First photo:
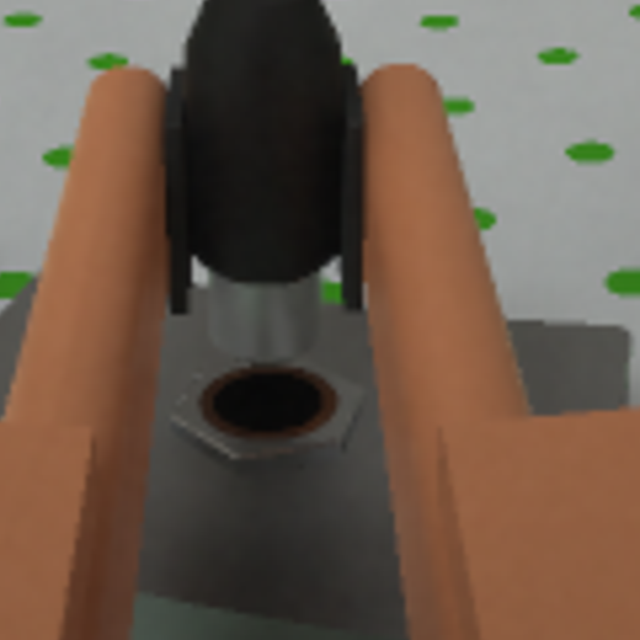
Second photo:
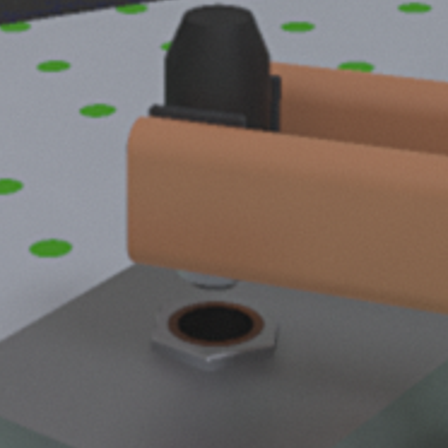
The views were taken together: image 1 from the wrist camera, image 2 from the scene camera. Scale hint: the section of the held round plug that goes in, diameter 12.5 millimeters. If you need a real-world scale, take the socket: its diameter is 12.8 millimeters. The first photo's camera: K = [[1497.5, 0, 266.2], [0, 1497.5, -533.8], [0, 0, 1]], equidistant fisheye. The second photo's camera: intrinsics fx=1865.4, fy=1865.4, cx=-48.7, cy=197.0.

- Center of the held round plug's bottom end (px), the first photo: (266, 344)
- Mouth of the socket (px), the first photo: (268, 401)
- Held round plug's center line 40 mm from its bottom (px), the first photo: (263, 33)
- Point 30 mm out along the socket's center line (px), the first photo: (261, 183)
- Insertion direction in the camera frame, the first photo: [0.02, 1.00, -0.01]
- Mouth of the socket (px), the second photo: (215, 323)
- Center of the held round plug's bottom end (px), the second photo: (214, 278)
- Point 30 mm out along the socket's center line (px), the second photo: (213, 157)
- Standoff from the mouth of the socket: 8 mm
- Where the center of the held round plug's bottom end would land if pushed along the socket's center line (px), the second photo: (215, 323)
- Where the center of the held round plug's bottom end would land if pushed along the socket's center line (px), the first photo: (268, 401)

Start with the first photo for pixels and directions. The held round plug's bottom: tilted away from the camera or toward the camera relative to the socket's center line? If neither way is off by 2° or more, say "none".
none

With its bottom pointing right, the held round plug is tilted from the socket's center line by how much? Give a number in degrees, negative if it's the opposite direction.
-1
